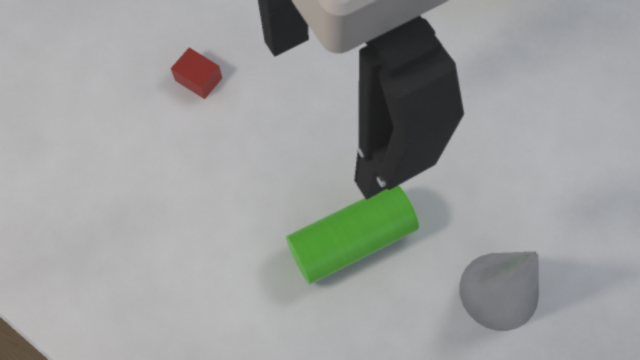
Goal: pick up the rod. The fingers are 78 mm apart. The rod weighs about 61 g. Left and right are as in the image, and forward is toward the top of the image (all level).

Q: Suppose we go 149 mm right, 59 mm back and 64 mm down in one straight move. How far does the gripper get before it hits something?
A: All the way
